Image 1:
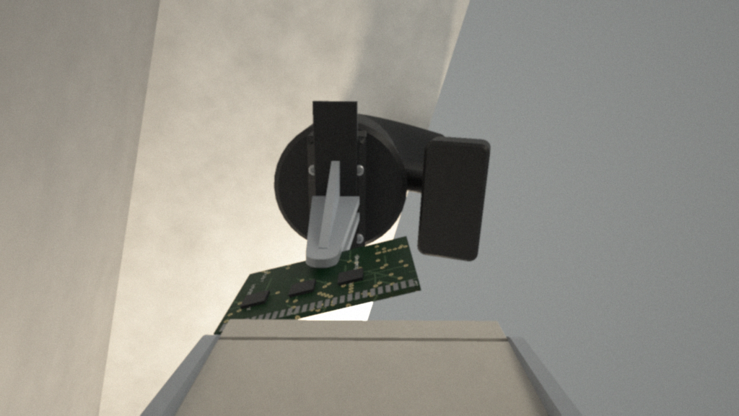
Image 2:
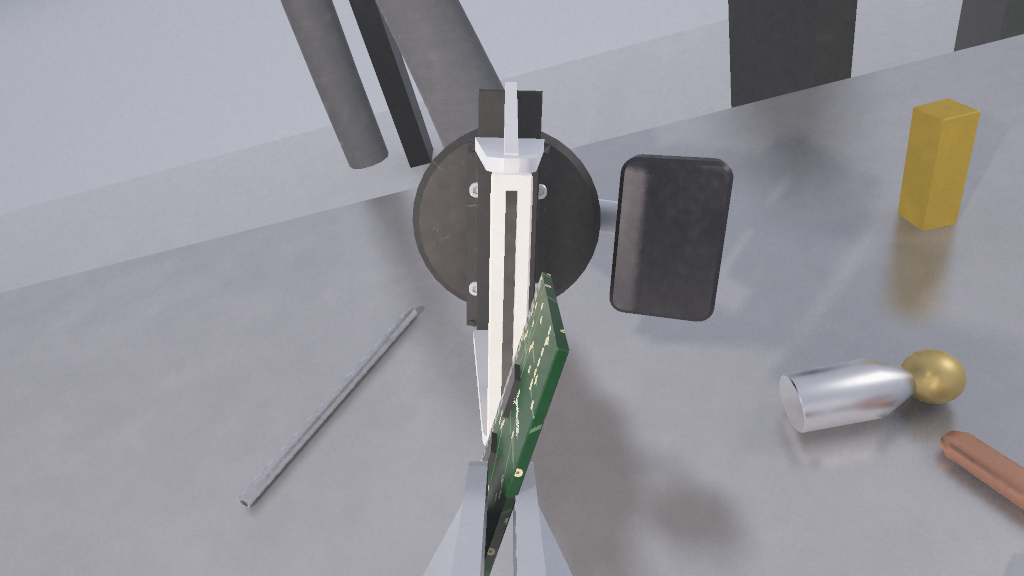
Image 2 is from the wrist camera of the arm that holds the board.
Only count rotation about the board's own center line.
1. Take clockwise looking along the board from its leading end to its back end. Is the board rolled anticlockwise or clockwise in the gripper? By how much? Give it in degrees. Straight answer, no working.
15 degrees anticlockwise
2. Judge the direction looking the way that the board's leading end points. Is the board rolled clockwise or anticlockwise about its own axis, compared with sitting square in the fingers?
Clockwise
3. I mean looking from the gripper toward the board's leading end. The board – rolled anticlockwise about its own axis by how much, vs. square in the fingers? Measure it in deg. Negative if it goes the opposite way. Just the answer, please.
-15
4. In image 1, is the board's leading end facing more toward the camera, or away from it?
Toward
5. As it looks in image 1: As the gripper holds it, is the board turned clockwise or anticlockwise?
Anticlockwise
